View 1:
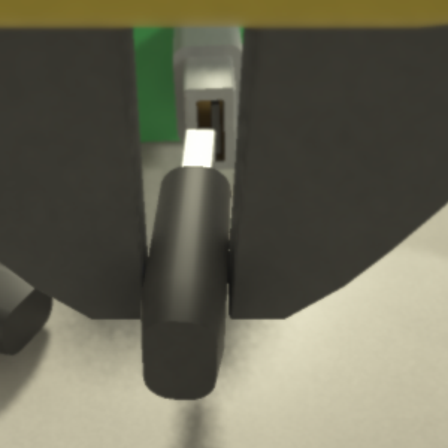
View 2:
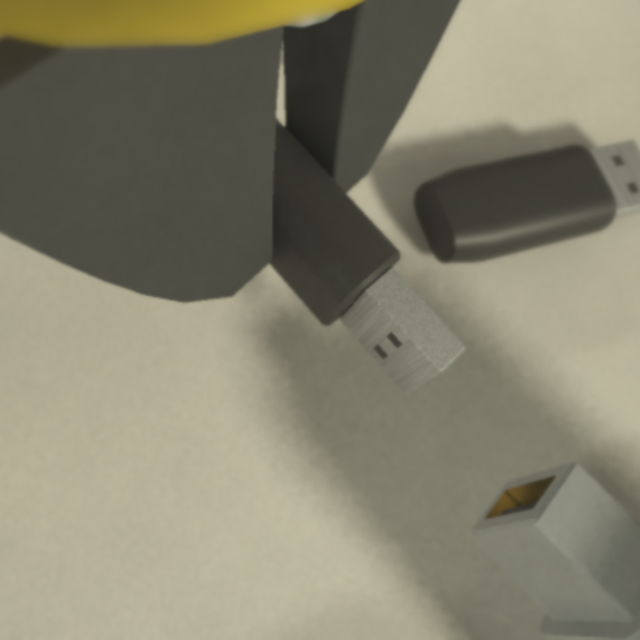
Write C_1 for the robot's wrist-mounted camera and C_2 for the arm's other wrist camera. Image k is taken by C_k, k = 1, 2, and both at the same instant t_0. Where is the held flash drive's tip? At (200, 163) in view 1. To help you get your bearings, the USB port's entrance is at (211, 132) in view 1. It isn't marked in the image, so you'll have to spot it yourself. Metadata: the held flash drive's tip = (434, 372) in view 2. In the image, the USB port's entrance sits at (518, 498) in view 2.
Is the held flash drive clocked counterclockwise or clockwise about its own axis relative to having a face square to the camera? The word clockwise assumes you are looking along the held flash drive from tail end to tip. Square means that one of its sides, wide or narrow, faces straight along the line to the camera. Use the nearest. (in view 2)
Counterclockwise
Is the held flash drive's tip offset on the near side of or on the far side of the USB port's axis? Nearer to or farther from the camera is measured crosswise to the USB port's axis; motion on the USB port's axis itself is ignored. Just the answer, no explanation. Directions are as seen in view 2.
Near side
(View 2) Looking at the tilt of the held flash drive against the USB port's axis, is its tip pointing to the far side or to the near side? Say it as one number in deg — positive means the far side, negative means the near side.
-2
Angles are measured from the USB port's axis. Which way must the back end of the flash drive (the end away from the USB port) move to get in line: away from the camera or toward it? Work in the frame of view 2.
Toward it
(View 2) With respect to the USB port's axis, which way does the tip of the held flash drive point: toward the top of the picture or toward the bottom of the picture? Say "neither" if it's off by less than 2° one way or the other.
Down
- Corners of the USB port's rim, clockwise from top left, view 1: (195, 100), (224, 99), (225, 161), (198, 162)
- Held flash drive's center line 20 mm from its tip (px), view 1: (192, 243)
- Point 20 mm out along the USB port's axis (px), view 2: (389, 369)
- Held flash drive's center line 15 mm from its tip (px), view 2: (346, 273)
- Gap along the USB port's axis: 16 mm
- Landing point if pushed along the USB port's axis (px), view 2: (544, 480)
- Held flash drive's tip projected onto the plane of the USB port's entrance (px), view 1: (198, 112)
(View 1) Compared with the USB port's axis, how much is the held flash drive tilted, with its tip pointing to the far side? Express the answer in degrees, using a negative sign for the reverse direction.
0
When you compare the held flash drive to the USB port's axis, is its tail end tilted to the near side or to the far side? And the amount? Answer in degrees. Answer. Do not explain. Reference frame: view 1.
0°
